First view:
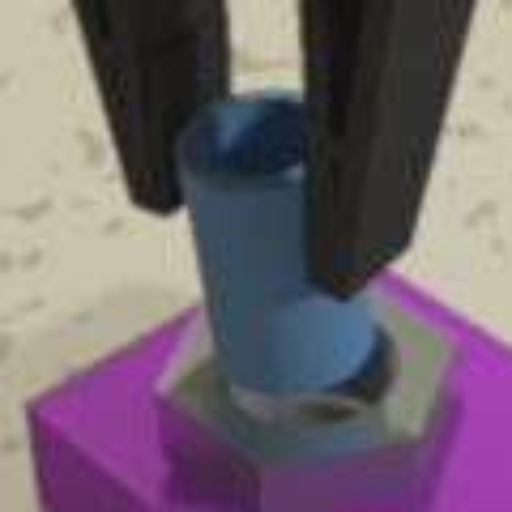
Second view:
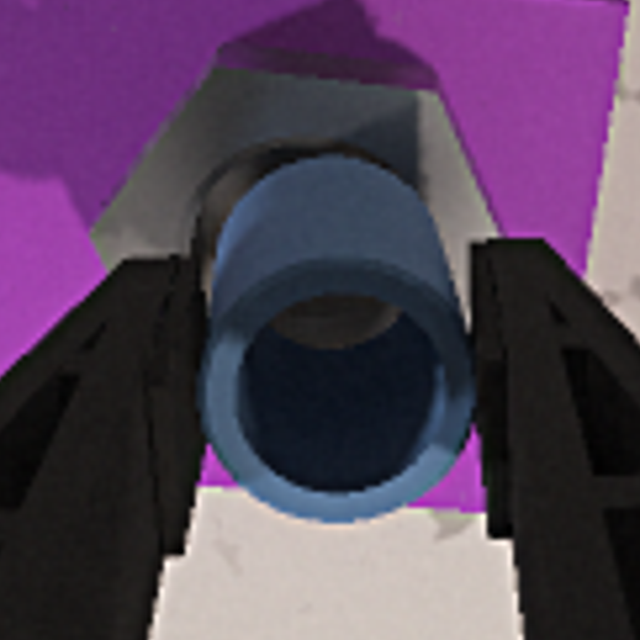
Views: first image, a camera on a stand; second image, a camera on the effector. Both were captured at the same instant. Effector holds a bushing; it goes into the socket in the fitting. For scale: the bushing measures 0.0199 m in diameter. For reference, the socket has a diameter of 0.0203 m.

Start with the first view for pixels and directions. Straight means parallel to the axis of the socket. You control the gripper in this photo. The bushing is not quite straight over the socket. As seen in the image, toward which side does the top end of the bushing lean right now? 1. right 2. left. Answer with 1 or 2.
2

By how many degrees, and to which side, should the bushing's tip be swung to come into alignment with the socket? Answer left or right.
5.6 degrees, left

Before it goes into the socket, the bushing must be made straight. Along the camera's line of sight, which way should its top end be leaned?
Away from the camera

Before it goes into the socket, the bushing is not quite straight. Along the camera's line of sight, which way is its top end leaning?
Toward the camera

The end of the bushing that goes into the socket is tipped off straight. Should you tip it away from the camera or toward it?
toward

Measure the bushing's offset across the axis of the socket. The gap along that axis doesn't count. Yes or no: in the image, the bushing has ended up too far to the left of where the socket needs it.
Yes

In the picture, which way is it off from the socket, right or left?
left

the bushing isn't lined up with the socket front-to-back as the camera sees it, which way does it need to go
forward, toward the camera

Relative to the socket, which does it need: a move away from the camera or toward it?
toward
